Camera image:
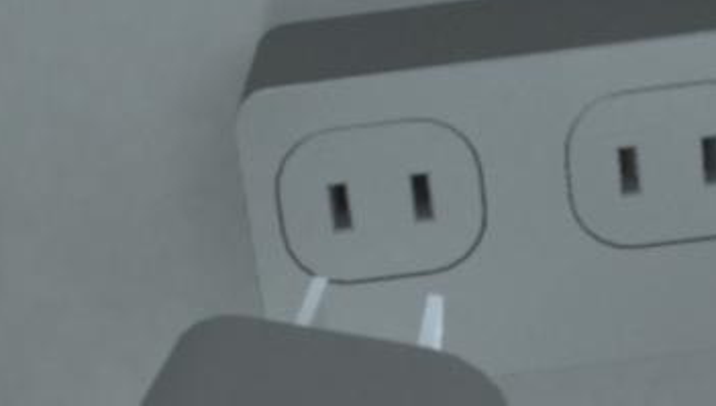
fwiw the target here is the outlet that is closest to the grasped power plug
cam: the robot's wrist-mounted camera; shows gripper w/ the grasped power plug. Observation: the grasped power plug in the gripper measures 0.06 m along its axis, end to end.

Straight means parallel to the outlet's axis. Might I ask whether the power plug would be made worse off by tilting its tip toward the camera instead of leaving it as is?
Yes
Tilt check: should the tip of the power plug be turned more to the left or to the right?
left
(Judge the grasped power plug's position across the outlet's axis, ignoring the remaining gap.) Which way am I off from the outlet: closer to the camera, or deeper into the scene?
Closer to the camera.
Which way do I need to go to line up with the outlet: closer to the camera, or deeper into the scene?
Deeper into the scene.
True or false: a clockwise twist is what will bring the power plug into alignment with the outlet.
False
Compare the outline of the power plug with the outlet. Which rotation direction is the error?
Clockwise
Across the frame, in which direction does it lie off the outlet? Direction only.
left
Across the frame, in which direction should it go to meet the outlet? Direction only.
right
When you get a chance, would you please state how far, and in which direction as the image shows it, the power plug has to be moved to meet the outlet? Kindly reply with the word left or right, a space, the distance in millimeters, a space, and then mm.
right 1.5 mm
